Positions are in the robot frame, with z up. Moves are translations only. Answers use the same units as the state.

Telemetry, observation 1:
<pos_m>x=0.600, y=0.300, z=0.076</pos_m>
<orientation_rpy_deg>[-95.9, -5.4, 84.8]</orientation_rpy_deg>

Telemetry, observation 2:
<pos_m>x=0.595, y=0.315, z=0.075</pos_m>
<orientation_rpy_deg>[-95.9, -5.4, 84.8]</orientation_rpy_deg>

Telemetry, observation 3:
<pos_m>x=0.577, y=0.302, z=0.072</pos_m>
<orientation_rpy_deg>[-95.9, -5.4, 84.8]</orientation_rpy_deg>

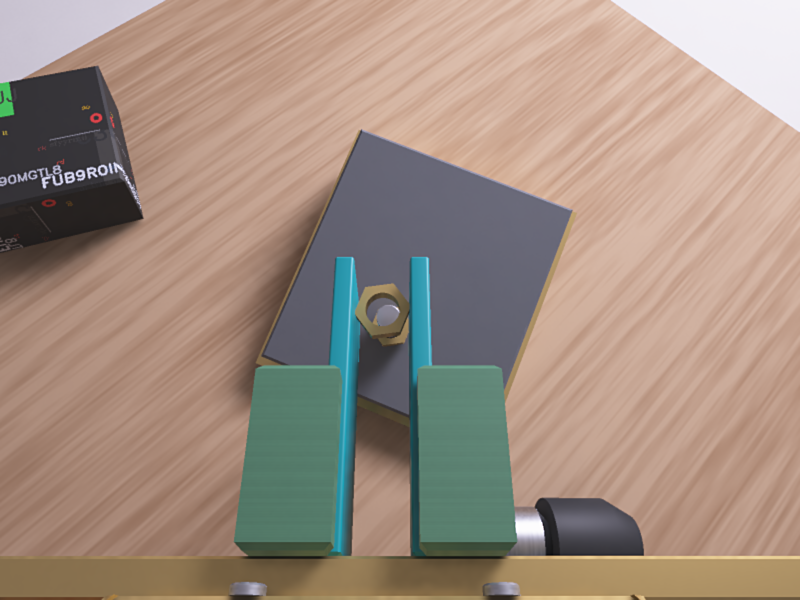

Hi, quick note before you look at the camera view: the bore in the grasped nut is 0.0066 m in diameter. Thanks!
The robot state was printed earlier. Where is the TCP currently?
x=0.577, y=0.302, z=0.072
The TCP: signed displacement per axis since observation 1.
x=-0.023, y=0.002, z=-0.004
